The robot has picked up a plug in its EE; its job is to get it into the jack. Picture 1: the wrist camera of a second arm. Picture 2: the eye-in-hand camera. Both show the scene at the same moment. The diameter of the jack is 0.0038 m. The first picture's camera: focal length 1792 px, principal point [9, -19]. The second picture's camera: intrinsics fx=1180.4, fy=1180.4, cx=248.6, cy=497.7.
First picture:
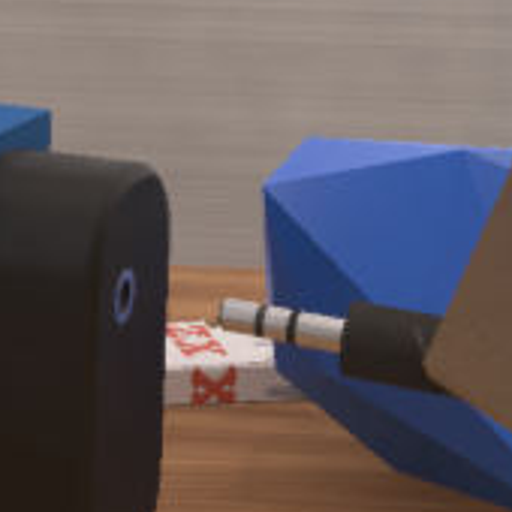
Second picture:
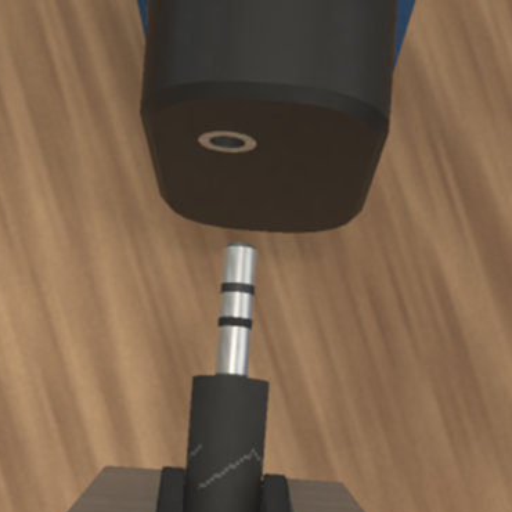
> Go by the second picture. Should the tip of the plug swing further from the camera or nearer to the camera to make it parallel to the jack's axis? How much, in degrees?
Further, 2 deg

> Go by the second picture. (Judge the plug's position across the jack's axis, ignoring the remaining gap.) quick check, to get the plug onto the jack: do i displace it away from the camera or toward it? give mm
toward the camera, 0.9 mm

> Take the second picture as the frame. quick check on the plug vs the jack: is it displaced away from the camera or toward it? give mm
away from the camera, 0.9 mm
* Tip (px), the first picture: [221, 313]
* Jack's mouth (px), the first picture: [124, 296]
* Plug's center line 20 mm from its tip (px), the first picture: [406, 348]
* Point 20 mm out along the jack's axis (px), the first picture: [303, 323]
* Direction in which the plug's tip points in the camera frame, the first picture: [-0.91, -0.11, 0.40]
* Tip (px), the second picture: [240, 245]
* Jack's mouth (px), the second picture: [227, 141]
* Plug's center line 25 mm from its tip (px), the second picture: [223, 486]
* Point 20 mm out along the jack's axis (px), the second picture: [213, 334]
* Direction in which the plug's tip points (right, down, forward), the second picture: [0.07, -1.00, 0.00]
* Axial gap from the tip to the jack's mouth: 10.4 mm
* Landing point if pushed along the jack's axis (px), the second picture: [248, 146]
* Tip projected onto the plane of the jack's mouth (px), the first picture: [130, 299]

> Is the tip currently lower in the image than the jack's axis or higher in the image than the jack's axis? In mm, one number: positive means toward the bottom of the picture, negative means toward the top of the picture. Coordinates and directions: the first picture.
+0.2
